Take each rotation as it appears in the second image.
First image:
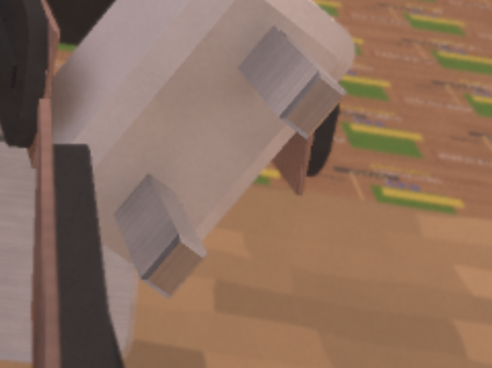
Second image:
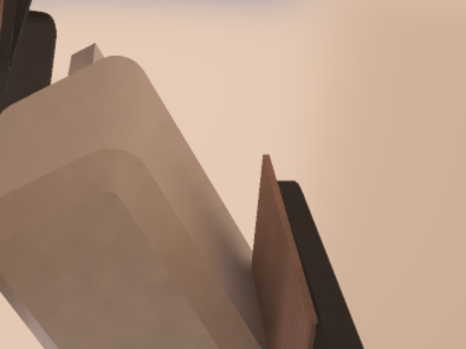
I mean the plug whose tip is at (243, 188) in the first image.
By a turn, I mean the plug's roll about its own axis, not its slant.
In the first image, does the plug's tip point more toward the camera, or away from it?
toward

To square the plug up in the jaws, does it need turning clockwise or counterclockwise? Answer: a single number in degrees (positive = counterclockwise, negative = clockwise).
-30
